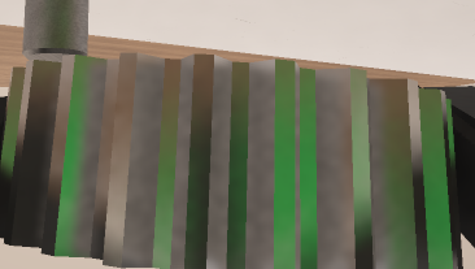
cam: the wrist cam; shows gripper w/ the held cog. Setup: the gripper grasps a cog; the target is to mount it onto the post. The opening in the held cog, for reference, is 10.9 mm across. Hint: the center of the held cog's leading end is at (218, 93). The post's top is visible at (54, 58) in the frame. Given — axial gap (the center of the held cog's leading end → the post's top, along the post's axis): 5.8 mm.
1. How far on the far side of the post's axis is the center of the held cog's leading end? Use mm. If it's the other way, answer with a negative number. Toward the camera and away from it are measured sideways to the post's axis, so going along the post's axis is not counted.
-8
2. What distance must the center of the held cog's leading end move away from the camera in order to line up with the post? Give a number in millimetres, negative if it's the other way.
8
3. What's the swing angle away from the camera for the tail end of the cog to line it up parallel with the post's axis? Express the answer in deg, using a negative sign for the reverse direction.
-1.0
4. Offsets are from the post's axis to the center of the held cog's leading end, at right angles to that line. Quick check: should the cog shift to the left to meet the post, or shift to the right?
It should shift to the left.
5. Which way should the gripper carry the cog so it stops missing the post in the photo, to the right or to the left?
It should carry it to the left.
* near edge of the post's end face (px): (51, 53)
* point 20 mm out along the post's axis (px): (48, 210)
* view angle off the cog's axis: 82.7°
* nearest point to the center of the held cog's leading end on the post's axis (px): (53, 100)
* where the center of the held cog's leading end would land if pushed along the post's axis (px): (217, 47)
